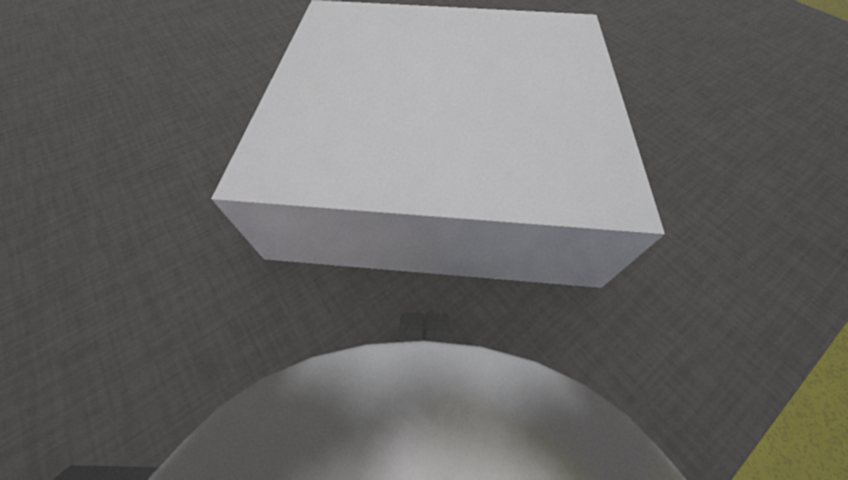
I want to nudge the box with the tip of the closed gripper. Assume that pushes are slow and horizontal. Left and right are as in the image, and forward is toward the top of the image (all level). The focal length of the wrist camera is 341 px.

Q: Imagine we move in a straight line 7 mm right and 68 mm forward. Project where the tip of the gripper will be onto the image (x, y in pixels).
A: (437, 187)

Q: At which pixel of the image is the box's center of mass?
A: (441, 128)

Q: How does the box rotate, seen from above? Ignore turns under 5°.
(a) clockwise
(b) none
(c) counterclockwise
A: b
